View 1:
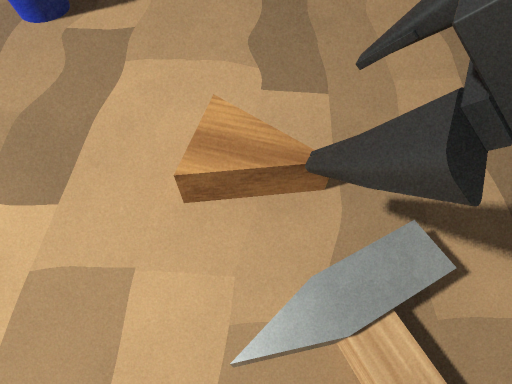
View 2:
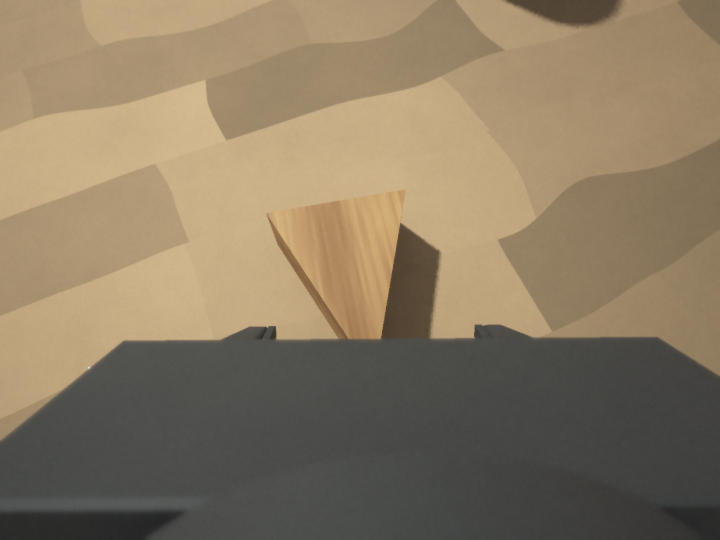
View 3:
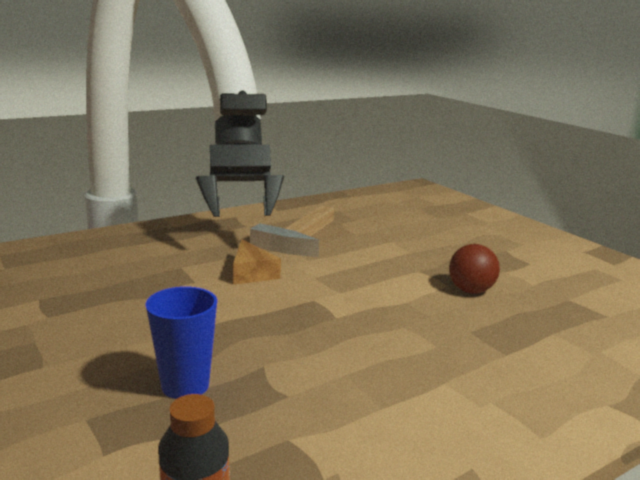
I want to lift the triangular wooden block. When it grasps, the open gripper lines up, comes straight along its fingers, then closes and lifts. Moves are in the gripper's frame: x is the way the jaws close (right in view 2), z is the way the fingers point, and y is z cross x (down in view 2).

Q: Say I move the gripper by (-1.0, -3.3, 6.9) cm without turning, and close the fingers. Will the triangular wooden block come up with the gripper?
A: No
